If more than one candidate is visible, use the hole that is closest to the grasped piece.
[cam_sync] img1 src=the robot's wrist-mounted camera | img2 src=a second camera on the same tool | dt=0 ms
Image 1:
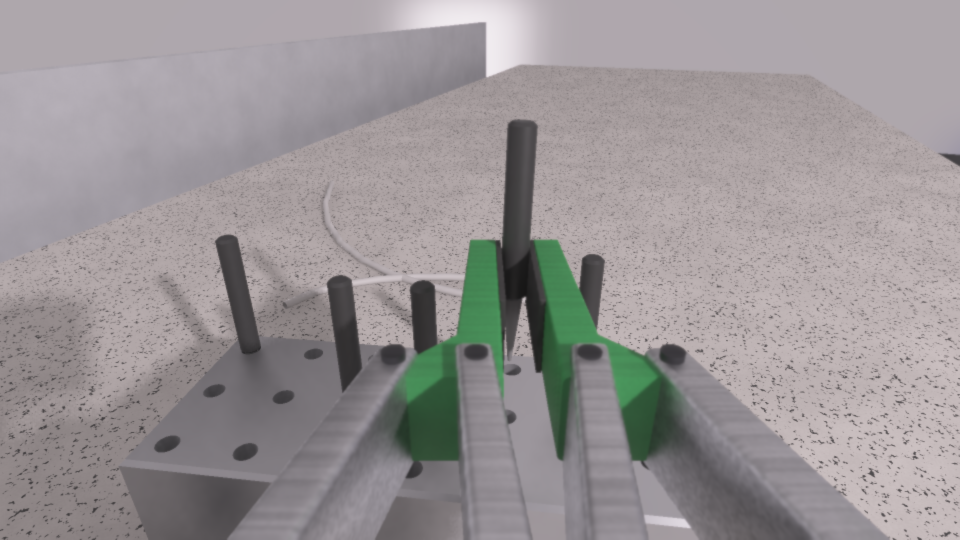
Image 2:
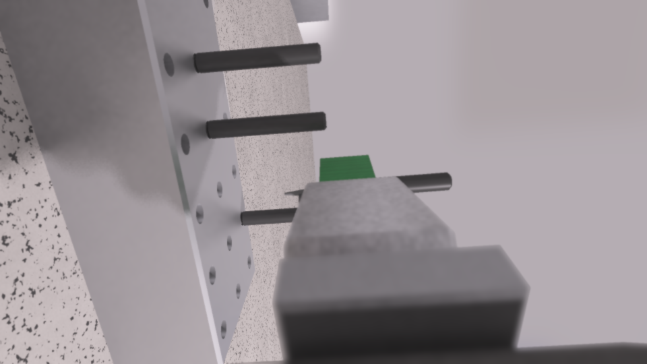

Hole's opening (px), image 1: (505, 416)
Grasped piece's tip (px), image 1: (509, 360)
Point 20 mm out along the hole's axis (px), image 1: (506, 368)
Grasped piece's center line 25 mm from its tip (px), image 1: (513, 283)
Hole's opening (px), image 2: (219, 189)
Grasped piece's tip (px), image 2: (284, 194)
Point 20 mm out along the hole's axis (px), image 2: (265, 186)
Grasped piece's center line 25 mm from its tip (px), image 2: (344, 189)
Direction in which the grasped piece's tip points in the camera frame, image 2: [-1.00, 0.08, -0.04]
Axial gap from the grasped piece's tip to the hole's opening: 29.1 mm
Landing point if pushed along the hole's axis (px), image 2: (214, 198)
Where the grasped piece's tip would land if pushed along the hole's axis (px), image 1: (507, 434)

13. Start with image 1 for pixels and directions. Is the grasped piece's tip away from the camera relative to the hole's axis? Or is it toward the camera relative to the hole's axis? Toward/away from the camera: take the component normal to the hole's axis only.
Toward

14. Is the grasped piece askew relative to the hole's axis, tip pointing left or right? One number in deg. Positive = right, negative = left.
-1

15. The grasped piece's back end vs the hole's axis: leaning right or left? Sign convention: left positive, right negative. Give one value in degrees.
-1

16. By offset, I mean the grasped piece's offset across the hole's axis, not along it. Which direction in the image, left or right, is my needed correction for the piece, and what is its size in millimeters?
Left, 0.7 mm

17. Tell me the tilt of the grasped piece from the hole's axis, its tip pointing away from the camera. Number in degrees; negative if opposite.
-4

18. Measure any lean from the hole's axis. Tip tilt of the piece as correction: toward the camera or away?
As correction, the tip should be tilted 4° away from the camera.

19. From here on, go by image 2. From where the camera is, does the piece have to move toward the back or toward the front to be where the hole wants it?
back
